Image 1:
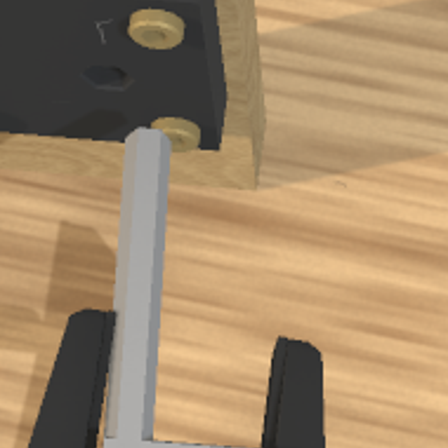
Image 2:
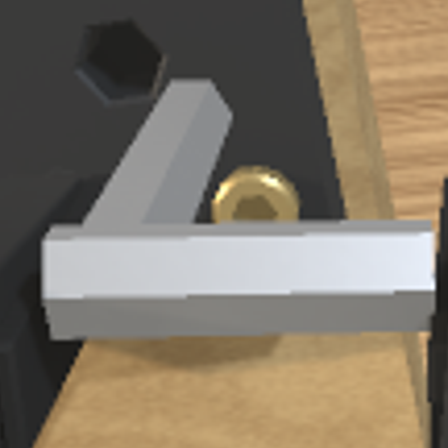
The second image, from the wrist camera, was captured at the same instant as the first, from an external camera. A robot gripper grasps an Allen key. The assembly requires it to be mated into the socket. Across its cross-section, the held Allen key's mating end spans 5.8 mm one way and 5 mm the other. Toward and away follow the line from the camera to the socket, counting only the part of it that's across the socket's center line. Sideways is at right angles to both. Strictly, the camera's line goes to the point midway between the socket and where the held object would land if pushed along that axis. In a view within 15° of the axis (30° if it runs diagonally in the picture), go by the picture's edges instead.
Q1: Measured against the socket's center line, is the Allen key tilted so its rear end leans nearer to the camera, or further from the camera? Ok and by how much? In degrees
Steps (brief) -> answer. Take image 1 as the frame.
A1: If it were straight, the Allen key would be seen about 64° from end-on
It's seen about 56° from end-on
Its rear end leans 64 - 56 = 8° nearer to the camera, so its tip points further from the camera
So: 8° nearer

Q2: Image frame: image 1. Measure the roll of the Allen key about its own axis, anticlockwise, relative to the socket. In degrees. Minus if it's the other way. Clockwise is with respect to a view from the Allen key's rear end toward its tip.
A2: -9

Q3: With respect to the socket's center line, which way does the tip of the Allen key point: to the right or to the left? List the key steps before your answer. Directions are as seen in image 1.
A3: Tip at [148, 137]
30 mm back along its center line: [134, 343]
If it were straight, that would be at [115, 354]
The difference has a component of 17.2 px to the right
At about 8.24 px/mm, that's 17.2 / 8.24 = 2.1 mm
Its rear end leans asin(2.1 / 30) = 4° that way, so its tip points to the left
So: Left

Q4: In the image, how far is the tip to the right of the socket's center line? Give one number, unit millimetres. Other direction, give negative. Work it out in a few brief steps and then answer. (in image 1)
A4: Tip at [148, 137], socket at [107, 78]
Gap along the axis ≈ 6.4 mm
Pushed straight in, it lands at [155, 93]
Its miss has a component of 50.0 px to the right
Scale that way ≈ 7.85 px/mm
Offset = 50.0 / 7.85 = 6.4 mm
So: 6.4

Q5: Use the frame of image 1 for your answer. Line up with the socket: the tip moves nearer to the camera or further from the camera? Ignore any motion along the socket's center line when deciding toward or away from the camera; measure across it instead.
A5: Nearer
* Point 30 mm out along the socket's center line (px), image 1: [71, 293]
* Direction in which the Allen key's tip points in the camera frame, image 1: [0.03, -0.87, 0.49]
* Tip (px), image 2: [193, 115]
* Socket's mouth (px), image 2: [120, 63]
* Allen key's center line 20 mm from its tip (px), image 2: [165, 173]
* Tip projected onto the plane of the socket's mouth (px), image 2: [206, 89]

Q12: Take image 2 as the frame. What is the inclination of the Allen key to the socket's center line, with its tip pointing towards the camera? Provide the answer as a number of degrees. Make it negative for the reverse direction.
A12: -9

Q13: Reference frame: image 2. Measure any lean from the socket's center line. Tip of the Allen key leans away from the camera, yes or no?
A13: Yes
